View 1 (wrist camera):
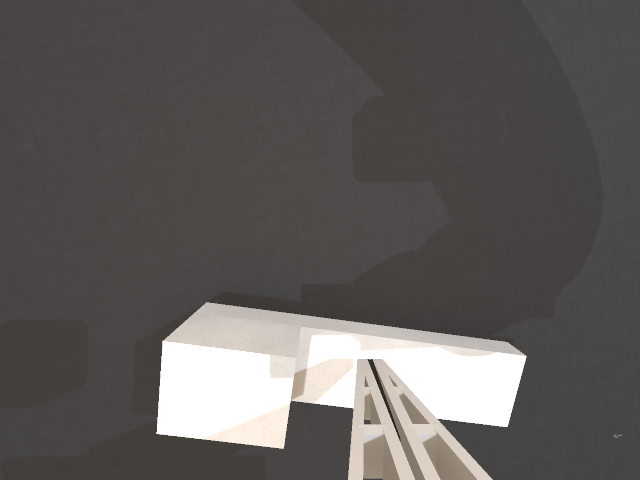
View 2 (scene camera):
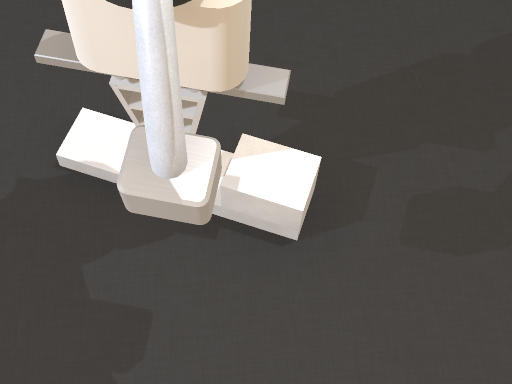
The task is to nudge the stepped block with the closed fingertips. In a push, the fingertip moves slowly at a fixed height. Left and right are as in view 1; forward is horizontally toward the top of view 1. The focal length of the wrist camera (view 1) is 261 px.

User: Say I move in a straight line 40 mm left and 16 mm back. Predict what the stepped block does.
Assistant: It slides along with almost no turn.
